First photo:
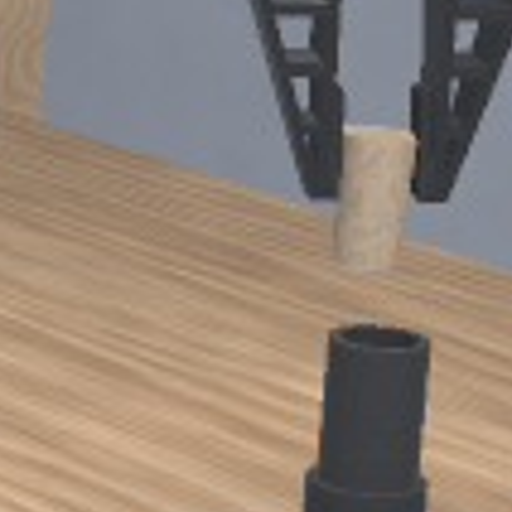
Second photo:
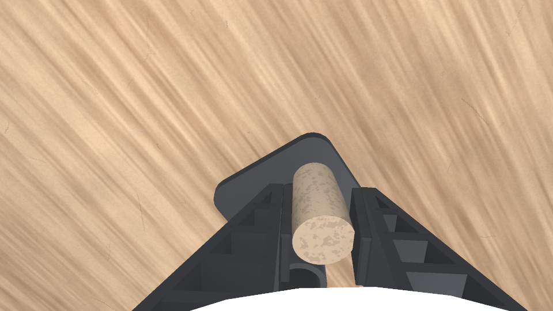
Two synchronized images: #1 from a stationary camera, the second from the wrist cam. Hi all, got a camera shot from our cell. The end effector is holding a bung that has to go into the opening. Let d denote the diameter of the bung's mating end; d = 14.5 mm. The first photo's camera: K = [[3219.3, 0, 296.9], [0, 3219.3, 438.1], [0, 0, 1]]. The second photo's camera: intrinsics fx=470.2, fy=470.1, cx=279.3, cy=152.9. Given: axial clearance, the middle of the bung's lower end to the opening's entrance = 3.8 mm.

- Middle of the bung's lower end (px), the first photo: (362, 263)
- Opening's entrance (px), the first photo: (379, 337)
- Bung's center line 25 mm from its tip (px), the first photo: (378, 141)
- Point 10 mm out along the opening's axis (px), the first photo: (384, 286)
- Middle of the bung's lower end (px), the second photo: (313, 180)
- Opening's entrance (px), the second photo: (298, 285)
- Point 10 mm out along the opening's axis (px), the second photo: (299, 307)
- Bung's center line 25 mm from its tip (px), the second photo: (323, 236)
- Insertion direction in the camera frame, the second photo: [0.01, -0.47, 0.88]
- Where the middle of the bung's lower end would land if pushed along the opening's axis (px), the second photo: (312, 173)
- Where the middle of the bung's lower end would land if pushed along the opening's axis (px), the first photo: (360, 281)

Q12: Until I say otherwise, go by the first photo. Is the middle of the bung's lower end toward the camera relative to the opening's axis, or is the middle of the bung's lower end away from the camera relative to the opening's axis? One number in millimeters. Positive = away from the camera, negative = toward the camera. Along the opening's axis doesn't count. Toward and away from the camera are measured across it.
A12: 44.1

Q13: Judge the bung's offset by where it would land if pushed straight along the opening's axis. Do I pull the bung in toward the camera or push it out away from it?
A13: Pull it in toward the camera, 44.1 mm.

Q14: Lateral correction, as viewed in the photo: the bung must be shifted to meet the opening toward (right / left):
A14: Right

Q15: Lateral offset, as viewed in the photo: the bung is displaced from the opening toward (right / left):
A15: Left

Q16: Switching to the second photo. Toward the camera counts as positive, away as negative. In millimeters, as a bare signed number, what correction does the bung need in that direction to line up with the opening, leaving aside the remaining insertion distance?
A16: -43.8

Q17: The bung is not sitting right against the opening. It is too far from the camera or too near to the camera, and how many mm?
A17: Too near to the camera, by 43.8 mm.

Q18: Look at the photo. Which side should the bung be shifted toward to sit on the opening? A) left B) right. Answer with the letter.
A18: A

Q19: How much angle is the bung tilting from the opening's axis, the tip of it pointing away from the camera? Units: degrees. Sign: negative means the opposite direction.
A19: -2

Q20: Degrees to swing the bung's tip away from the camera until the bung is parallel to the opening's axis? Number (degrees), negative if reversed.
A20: 2
